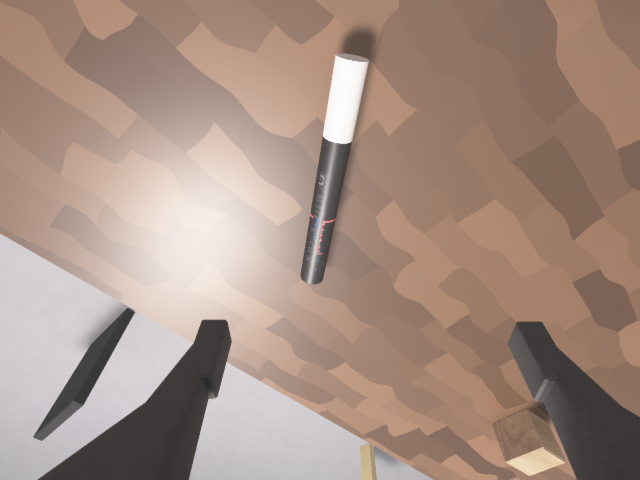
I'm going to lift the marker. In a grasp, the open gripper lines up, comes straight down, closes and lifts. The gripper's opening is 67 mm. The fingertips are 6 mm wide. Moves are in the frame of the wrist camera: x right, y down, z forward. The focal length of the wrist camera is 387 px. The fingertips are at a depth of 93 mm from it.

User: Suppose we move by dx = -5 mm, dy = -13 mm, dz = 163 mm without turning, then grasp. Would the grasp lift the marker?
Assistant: Yes

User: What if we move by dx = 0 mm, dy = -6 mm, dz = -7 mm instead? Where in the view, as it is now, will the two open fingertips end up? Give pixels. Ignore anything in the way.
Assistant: (223, 308) and (526, 310)

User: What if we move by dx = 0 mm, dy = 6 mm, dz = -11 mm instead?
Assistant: (218, 368) and (535, 371)
